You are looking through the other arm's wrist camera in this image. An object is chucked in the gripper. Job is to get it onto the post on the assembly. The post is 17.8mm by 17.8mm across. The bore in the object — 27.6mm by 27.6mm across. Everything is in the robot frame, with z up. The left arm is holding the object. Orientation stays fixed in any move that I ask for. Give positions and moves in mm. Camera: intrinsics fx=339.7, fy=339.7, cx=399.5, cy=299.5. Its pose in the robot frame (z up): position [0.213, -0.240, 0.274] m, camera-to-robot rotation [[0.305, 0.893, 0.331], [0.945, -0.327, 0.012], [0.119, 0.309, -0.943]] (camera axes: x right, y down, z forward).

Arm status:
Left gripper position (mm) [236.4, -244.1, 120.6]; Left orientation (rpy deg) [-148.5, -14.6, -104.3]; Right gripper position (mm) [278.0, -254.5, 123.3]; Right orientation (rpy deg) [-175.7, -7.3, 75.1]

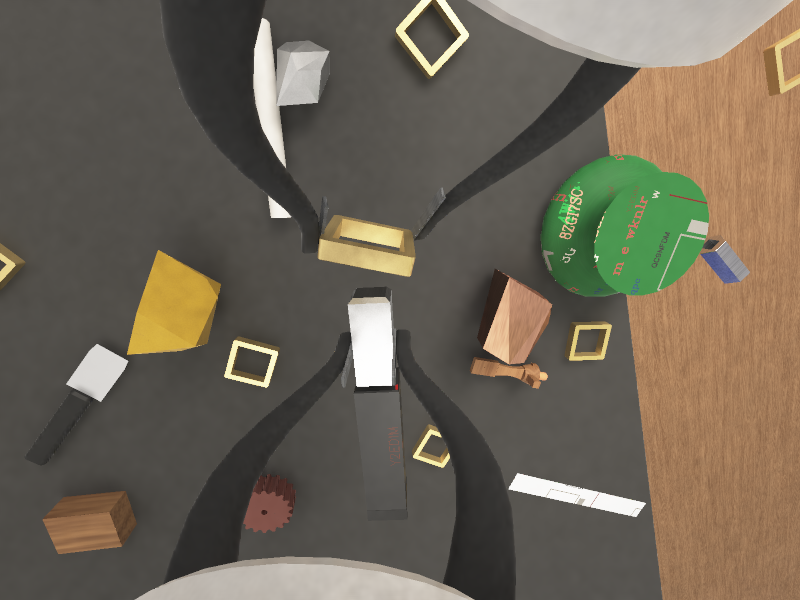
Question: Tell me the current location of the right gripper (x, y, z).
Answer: [278.0, -254.5, 123.3]
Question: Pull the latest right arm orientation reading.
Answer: [-175.7, -7.3, 75.1]
